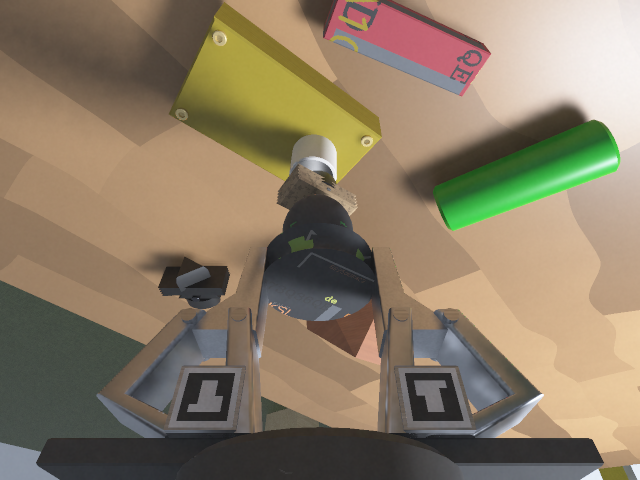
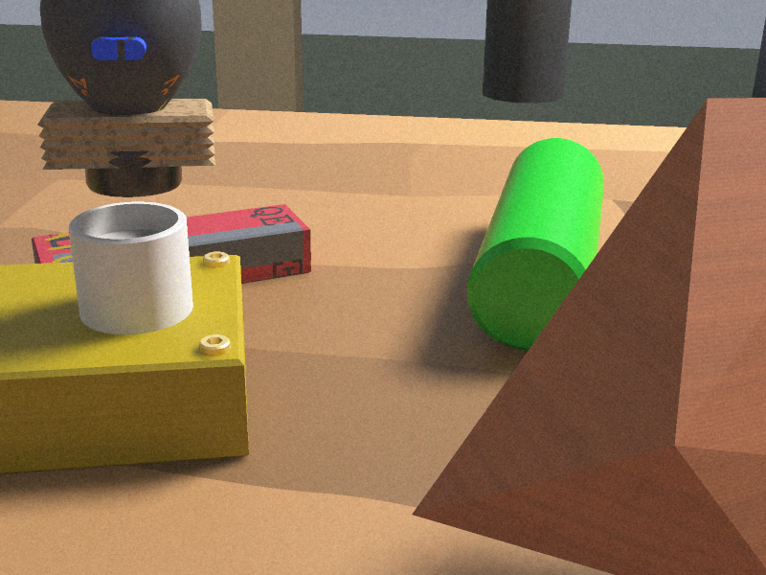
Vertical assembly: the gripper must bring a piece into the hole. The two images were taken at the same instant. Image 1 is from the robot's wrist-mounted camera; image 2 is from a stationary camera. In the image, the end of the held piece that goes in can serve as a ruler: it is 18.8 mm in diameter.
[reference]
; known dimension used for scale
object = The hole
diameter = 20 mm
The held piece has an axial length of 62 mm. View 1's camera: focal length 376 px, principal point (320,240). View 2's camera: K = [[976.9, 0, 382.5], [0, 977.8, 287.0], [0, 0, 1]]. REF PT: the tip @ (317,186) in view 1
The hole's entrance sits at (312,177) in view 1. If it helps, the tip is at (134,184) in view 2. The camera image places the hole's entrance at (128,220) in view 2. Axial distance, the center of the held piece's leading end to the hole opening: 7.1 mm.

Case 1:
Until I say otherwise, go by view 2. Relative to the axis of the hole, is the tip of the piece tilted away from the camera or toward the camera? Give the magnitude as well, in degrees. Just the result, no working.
toward, 3°
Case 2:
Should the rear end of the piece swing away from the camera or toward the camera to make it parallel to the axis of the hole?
toward
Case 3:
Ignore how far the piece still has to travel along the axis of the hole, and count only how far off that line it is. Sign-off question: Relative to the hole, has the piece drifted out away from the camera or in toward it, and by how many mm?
Out away from the camera, 1 mm
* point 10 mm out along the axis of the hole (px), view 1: (311,190)
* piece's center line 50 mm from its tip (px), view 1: (318,264)
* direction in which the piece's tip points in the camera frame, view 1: [-0.01, -0.70, 0.71]
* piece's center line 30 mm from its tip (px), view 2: (123,31)
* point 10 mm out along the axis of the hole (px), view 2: (123,173)
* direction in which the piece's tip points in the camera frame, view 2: [-0.02, 0.93, 0.37]
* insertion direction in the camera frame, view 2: [-0.01, 0.91, 0.42]
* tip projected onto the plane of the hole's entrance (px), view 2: (138,217)
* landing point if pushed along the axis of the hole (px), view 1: (317,177)
